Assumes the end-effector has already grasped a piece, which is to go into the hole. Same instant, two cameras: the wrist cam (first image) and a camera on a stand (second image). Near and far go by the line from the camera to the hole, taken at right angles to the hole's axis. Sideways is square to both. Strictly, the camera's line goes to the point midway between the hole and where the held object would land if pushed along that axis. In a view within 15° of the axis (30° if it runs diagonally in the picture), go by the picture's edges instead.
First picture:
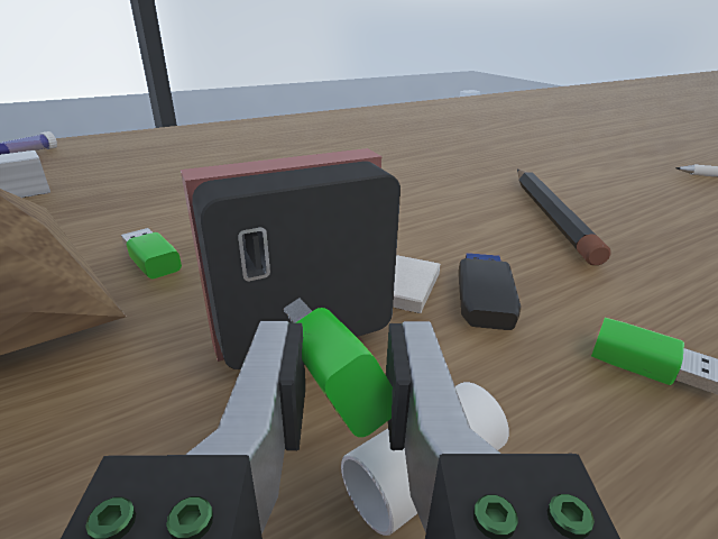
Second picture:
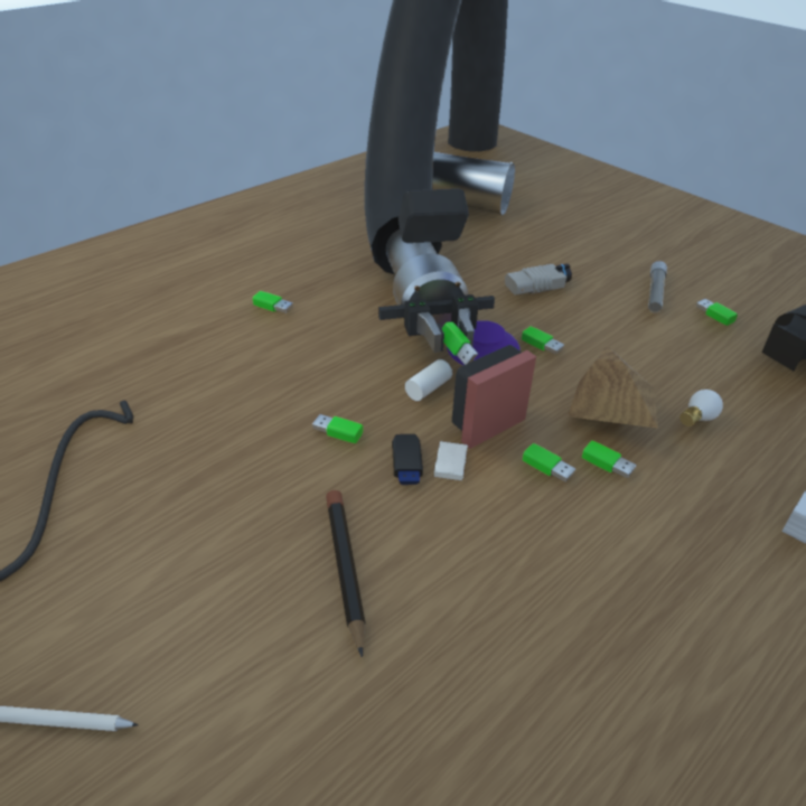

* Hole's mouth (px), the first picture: [254, 254]
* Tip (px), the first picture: [304, 323]
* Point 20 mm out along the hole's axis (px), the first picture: [277, 293]
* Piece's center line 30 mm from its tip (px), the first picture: [353, 383]
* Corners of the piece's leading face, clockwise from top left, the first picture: [282, 308], [299, 297], [324, 337], [308, 348]
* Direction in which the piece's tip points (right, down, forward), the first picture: [-0.39, -0.25, 0.89]
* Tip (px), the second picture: [471, 359]
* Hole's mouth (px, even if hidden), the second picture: [498, 365]
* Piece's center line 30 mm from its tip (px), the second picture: [449, 333]
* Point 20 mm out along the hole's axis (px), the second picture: [480, 352]
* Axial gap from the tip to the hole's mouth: 24 mm
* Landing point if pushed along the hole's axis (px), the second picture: [493, 375]
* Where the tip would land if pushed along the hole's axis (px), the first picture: [274, 274]
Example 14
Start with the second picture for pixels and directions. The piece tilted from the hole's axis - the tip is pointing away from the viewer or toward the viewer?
Away
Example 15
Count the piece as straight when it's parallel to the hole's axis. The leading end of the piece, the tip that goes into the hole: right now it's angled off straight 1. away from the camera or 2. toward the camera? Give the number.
1
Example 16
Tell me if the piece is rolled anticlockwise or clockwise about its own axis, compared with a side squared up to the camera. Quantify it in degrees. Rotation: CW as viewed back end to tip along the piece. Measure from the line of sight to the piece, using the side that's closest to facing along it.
Hard to tell from this view: probably between 52 degrees clockwise and 22 degrees clockwise. A closer look or another angle would help.
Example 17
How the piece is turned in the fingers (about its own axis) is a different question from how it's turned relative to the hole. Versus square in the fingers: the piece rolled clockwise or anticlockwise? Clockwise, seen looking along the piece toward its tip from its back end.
Anticlockwise
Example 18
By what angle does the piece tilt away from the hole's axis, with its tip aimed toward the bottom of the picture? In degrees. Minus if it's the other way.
+12
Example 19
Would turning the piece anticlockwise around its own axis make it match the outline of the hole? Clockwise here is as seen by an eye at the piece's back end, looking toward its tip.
No
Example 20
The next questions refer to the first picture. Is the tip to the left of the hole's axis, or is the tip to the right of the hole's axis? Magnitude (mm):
Right, 2 mm
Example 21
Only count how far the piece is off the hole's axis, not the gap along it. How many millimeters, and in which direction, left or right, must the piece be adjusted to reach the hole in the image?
2 mm, left
